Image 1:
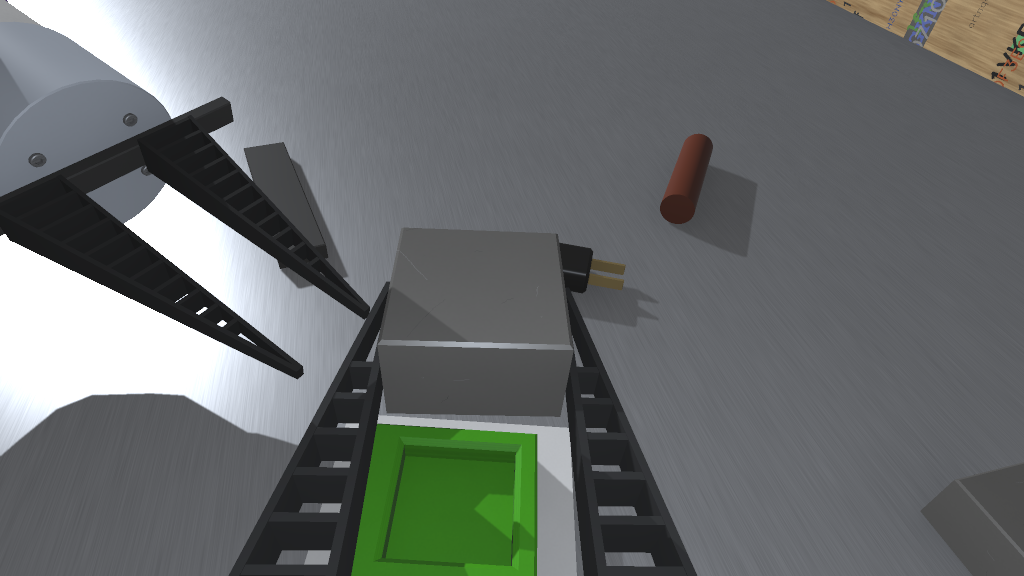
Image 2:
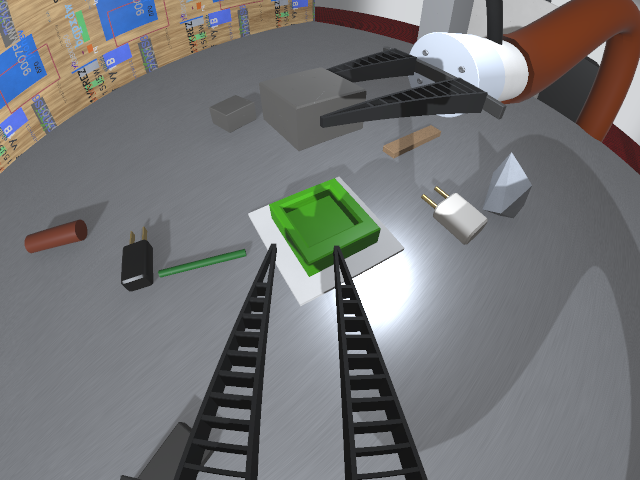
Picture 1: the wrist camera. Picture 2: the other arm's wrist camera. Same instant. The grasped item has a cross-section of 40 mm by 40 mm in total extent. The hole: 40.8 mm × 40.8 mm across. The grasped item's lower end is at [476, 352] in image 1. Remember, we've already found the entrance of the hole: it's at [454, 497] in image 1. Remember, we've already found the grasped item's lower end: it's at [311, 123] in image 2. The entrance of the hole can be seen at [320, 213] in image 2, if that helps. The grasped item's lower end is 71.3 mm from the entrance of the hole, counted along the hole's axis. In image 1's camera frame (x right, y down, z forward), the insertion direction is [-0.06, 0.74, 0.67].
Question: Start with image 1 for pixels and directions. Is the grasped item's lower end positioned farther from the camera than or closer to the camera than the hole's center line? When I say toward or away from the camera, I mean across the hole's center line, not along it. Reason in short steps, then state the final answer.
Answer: Image 1: leading end at [476, 352], hole at [454, 497]
Image 2: leading end at [311, 123], hole at [320, 213]
Let g be the gap along the axis, d the offset away from image 1's camera, and s the offset to the right in image 1
s ≈ 5.9 mm
In image 1 it looks 35.0 mm out along the axis: 0.47 g + 0.88 d - 0.03 s = 35.0
In image 2 it looks 50.3 mm out along the axis: 0.67 g - 0.43 d + 0.61 s = 50.3
Solving: g = 71.0 mm, d = 2.0 mm
=> Farther
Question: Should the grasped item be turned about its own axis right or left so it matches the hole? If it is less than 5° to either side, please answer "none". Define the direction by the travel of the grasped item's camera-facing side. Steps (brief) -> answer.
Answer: Across its leading end, its midline runs from [400, 350] to [550, 354]
Matched to the hole, that would run from [401, 347] to [550, 357]
So it's rolled about 3° right
=> none
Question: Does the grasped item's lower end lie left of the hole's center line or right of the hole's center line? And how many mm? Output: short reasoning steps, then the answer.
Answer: Leading end at [476, 352], hole at [454, 497]
Gap along the axis ≈ 71.3 mm
Pushed straight in, it lands at [471, 492]
Its miss has a component of 17.6 px right
Scale that way ≈ 2.97 px/mm
Offset = 17.6 / 2.97 = 5.9 mm
=> Right, 5.9 mm
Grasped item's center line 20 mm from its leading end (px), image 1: [478, 295]
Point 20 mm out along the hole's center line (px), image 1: [453, 465]
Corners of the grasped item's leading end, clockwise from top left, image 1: [409, 298], [545, 303], [556, 416], [390, 412]
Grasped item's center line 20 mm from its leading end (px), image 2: [310, 91]
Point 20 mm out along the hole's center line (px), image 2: [320, 193]
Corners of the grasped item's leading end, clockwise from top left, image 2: [265, 120], [321, 102], [360, 129], [299, 151]
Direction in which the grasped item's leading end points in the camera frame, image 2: [0.00, 0.58, 0.82]
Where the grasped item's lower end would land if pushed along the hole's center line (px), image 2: [313, 209]
